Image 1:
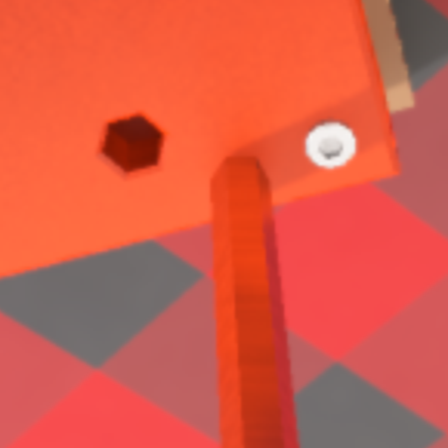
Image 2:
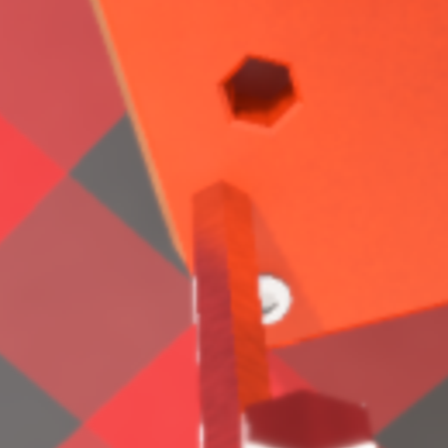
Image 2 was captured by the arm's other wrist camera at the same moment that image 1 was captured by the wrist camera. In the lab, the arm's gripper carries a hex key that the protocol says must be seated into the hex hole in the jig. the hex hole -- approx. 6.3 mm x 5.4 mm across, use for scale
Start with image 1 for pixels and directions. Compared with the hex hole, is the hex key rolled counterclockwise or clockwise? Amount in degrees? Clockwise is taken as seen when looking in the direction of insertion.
Clockwise, 18°
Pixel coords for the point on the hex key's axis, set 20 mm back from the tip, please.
(247, 279)
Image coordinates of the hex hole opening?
(133, 146)
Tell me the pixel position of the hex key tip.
(239, 178)
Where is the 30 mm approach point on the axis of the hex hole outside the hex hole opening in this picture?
(120, 319)
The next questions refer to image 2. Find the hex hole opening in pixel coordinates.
(260, 95)
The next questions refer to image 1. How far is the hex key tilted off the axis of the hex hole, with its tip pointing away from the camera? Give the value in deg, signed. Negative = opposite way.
+3
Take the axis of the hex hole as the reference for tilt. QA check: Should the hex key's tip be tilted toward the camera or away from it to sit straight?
The tip should be tilted 3° toward the camera.
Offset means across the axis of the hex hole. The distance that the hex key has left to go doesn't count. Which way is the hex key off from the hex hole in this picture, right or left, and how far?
Right, 10 mm
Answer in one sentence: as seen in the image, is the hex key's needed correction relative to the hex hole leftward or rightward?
Its needed correction is leftward.
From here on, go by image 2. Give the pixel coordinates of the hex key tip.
(220, 208)
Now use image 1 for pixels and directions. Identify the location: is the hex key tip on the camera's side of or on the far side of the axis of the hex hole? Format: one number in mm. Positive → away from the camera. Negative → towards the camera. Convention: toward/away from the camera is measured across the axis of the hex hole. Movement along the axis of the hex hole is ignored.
+3
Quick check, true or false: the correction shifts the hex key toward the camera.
True
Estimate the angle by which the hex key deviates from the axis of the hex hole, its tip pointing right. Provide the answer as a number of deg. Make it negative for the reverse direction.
-1
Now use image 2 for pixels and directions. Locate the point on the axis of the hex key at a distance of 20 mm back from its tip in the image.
(228, 321)
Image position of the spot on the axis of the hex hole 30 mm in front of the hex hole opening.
(259, 255)
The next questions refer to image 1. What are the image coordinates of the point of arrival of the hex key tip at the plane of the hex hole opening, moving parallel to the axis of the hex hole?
(239, 177)
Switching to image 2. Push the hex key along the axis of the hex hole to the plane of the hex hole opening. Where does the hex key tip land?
(220, 207)
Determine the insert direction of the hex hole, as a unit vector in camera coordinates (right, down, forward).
[0.07, -0.51, 0.86]
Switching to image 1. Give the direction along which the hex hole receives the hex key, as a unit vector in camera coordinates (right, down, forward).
[0.03, -0.57, 0.82]
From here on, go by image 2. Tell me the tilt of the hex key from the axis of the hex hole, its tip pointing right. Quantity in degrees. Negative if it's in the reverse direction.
-3
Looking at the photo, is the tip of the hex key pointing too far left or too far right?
It's pointing too far left.
